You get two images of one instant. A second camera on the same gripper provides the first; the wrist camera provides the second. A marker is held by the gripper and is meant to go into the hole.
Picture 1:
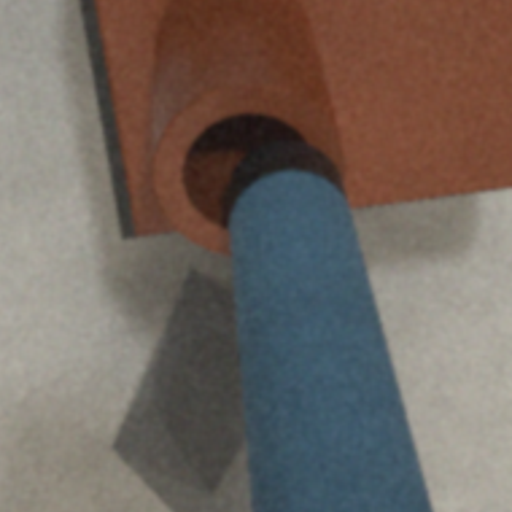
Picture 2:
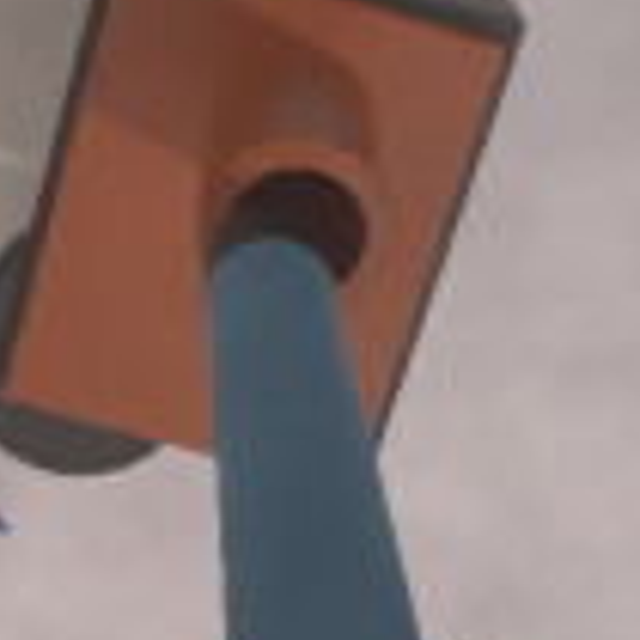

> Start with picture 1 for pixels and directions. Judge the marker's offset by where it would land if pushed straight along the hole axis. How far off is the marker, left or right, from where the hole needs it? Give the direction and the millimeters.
4.9 mm right
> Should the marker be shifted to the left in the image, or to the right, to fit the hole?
It should be shifted to the left.
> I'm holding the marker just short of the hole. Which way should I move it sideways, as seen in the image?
Left.
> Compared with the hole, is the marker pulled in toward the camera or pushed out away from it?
Pushed out
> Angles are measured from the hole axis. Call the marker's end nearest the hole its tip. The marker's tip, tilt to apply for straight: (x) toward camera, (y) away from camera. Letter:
x
